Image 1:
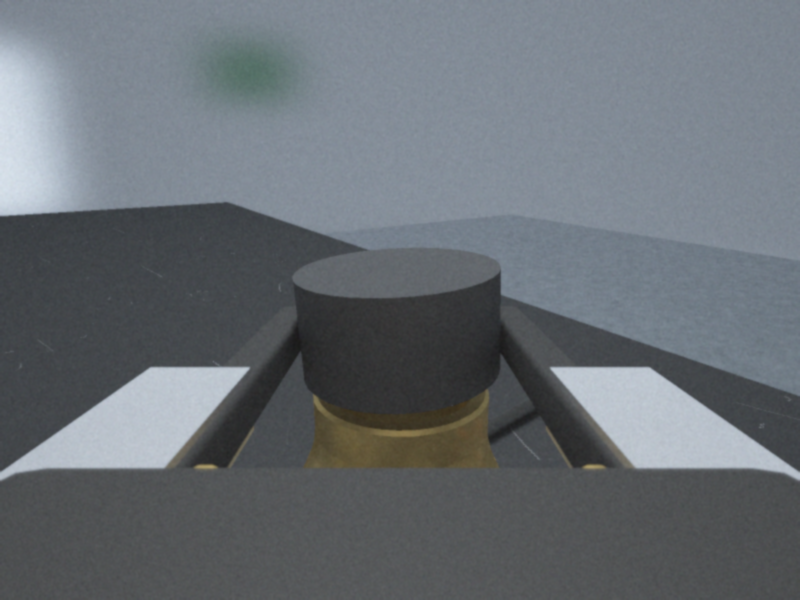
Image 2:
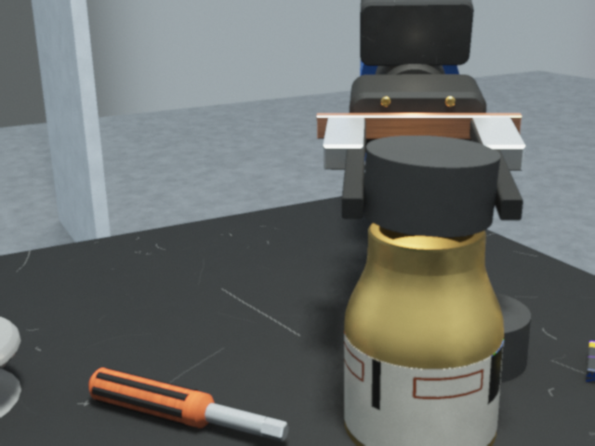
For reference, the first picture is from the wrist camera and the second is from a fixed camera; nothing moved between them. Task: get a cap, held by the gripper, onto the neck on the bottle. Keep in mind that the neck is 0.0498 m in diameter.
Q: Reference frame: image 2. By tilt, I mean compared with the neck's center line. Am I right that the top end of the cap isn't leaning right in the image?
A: No
